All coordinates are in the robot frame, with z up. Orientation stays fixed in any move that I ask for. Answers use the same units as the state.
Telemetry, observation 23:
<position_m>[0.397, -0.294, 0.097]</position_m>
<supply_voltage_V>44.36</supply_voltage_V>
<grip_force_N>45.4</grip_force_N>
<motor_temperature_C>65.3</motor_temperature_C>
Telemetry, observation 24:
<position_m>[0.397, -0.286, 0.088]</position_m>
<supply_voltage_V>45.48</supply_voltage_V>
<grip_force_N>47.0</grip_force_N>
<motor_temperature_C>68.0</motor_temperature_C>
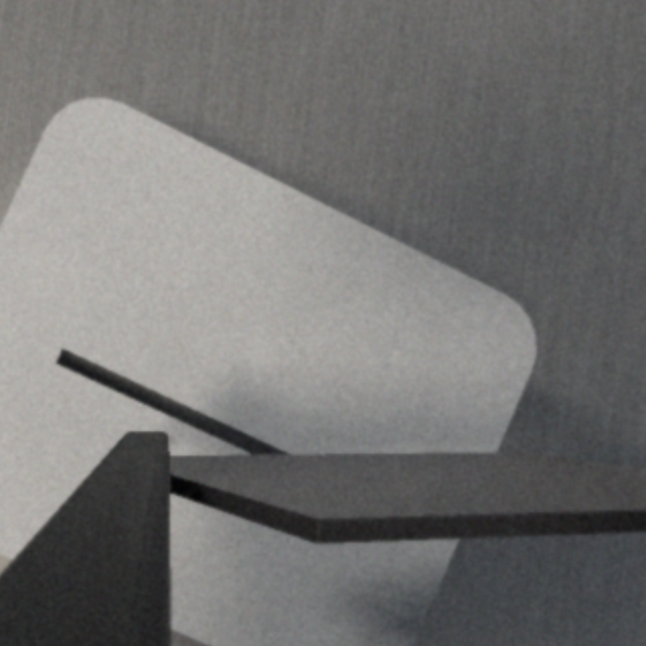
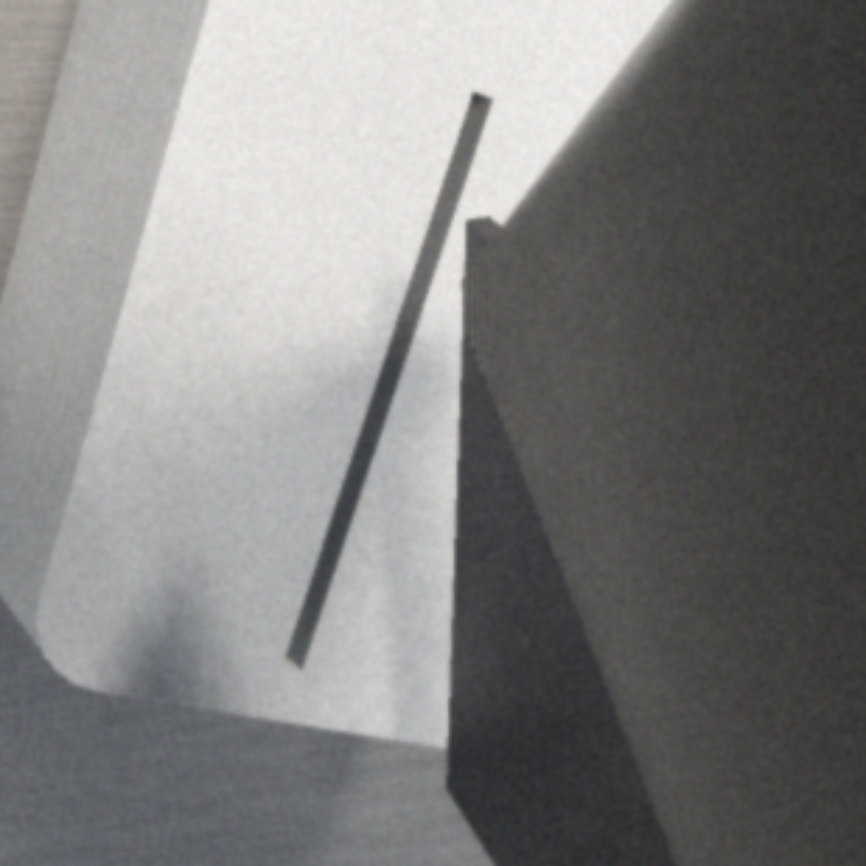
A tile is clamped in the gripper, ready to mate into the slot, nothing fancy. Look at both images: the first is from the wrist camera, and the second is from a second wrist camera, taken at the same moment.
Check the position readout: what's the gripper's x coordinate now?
0.397
